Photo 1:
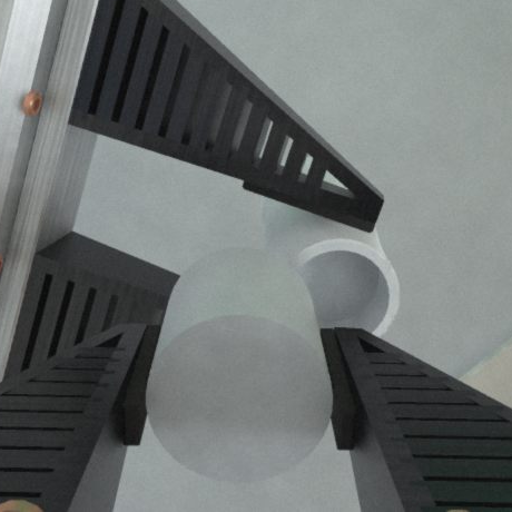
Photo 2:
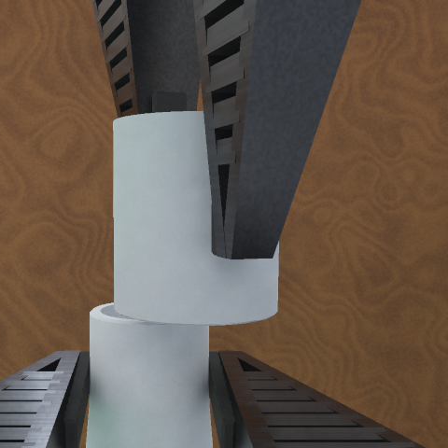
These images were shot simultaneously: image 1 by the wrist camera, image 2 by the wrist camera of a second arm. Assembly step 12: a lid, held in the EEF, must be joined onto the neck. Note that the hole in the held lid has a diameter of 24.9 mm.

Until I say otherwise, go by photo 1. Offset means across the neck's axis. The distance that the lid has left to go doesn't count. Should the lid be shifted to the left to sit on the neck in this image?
No

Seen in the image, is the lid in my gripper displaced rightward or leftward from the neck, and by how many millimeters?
Leftward, 18.7 mm
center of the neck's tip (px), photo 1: (338, 298)
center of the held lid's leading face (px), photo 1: (240, 316)
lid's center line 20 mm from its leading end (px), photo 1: (239, 366)
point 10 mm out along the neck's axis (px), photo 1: (345, 319)
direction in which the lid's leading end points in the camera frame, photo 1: [0.02, -0.26, 0.96]
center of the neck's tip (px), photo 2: (149, 310)
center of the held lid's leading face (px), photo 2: (195, 309)
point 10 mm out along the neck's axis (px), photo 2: (149, 259)
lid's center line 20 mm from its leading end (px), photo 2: (195, 190)
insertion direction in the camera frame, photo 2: [0.00, 1.00, 0.09]
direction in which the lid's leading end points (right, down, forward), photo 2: [0.00, 1.00, 0.09]
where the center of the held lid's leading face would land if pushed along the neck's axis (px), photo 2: (195, 328)
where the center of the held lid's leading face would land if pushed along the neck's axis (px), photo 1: (240, 309)
